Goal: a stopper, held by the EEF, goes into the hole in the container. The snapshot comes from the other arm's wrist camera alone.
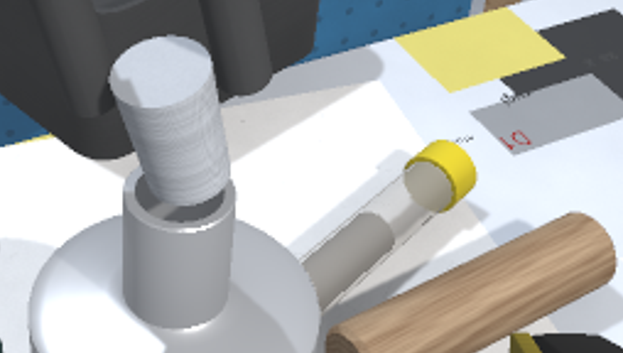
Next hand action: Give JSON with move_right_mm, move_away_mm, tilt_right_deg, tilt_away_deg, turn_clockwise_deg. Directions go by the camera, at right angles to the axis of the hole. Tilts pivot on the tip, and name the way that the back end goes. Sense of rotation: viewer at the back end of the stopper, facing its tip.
{"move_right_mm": -1.9, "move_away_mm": -1.3, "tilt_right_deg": 13, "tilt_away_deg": 6, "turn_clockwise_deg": 0}
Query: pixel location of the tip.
(189,173)
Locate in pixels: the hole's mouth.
(179,191)
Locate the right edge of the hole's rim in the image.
(224,193)
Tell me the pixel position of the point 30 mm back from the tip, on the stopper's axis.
(161,74)
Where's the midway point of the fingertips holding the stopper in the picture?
(170,93)
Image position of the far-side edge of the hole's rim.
(181,161)
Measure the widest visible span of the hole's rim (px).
90 px
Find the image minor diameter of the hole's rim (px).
60 px
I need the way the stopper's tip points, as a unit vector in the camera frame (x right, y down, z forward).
[0.15, 0.64, 0.75]
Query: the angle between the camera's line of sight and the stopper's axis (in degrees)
44°
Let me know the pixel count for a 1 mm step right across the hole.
4.5
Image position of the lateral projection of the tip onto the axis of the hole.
(180,177)
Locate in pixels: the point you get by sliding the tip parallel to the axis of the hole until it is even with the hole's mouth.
(188,187)
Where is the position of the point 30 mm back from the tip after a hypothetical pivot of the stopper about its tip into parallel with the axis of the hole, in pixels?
(194,63)
